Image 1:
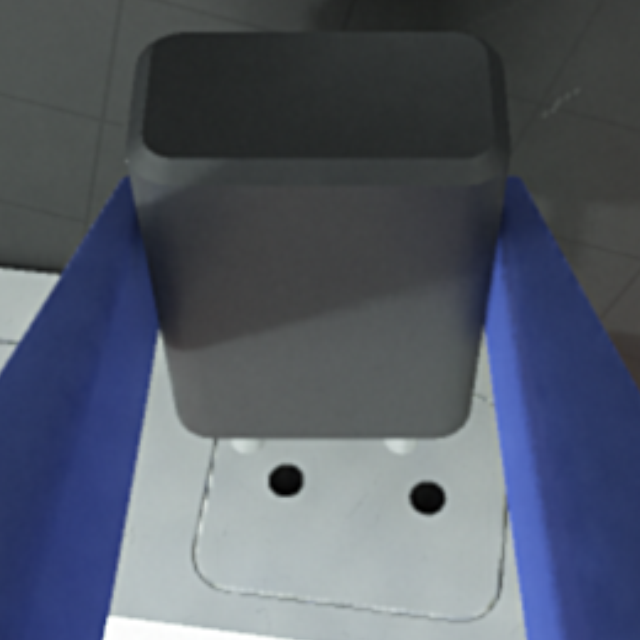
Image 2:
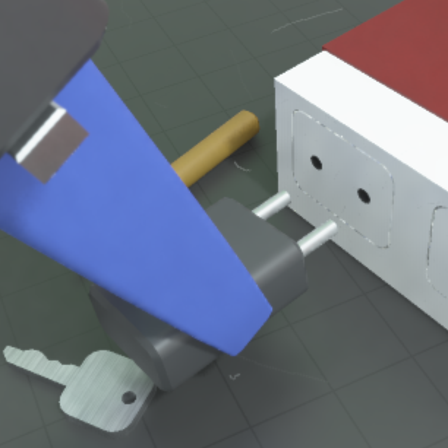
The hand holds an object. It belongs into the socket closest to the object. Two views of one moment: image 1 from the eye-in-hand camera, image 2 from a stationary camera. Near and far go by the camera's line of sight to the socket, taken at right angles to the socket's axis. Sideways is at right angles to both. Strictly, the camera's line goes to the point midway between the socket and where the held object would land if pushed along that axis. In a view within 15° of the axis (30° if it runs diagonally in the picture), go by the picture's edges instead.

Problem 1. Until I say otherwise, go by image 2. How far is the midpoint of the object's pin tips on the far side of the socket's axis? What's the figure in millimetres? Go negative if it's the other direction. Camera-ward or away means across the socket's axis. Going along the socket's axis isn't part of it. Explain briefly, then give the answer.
Image 2: tip at (310, 210), socket at (339, 179)
Image 1: tip at (325, 440), socket at (356, 489)
Let g be the gap along the axis, d the offset away from image 2's camera, and s the offset downward in image 2
s ≈ 2.8 mm
In image 2 it looks 11.5 mm out along the axis: 0.85 g + 0.52 d = 11.5
In image 1 it looks -3.9 mm across the axis (right is positive): 0.69 d - 0.72 s = -3.9
Solving: g = 15.2 mm, d = -2.7 mm
Answer: -2.7

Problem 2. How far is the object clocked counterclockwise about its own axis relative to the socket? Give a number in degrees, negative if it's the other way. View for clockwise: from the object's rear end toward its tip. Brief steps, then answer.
Across its tip, its midline runs from (282, 192) to (339, 229)
Matched to the socket, that would run from (281, 188) to (339, 233)
So it's rolled about 8° counterclockwise
Answer: 8

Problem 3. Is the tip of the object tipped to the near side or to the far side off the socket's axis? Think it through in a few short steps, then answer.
If it were straight, the object would be seen about 61° from end-on
It's seen about 64° from end-on
Its rear end leans 64 - 61 = 3° to the far side, so its tip points to the near side
Answer: Near side

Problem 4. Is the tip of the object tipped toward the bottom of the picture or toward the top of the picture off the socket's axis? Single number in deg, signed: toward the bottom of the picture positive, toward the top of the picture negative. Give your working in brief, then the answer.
Tip at (310, 210)
50 mm back along its center line: (165, 312)
If it were straight, that would be at (164, 305)
The difference has a component of 5.9 px toward the bottom of the picture
At about 3.98 px/mm, that's 5.9 / 3.98 = 1.5 mm
Its rear end leans asin(1.5 / 50) = 2° that way, so its tip points toward the top of the picture
Answer: -2
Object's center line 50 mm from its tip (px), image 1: (320, 185)
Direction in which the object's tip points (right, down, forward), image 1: [0.00, 0.59, 0.81]
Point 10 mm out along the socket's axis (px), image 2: (313, 195)
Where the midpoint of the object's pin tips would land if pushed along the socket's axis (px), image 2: (349, 184)
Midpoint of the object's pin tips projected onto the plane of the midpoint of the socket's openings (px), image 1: (327, 489)

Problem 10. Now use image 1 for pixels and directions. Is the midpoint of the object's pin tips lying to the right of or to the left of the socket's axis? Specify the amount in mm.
Left, 3.9 mm

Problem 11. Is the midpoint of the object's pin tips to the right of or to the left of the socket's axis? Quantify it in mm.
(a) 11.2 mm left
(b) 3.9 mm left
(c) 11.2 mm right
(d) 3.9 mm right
b
